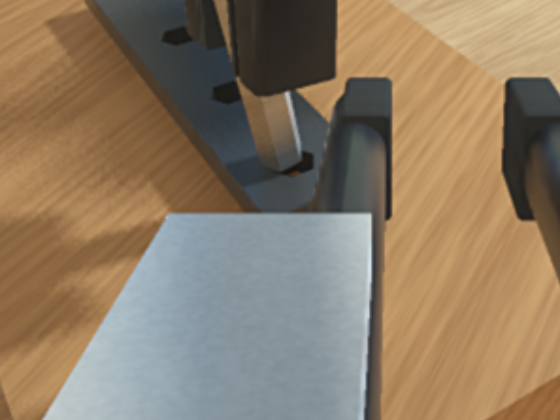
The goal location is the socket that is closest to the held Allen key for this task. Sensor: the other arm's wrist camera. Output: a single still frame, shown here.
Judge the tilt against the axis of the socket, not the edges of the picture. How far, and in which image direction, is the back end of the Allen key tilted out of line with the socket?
5° to the left

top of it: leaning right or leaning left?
left

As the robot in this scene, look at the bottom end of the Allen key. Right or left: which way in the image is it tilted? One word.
right

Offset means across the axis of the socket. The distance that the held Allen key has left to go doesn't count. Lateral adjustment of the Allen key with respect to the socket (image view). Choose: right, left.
Right

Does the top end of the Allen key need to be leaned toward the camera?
No

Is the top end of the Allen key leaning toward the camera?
Yes
